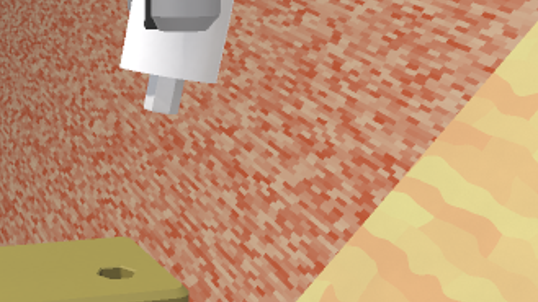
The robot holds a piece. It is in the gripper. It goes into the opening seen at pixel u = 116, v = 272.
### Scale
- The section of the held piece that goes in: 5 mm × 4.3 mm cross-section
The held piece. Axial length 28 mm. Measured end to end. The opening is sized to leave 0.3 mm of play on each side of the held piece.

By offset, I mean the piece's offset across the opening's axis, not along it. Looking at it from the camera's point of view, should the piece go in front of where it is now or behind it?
front

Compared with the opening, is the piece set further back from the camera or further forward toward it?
Further back

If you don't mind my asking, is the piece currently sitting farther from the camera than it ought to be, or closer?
farther

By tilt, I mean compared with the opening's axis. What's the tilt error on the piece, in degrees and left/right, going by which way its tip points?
9° left

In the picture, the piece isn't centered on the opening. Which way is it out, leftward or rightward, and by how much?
Rightward, 6 mm

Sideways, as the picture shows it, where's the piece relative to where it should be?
Too far right
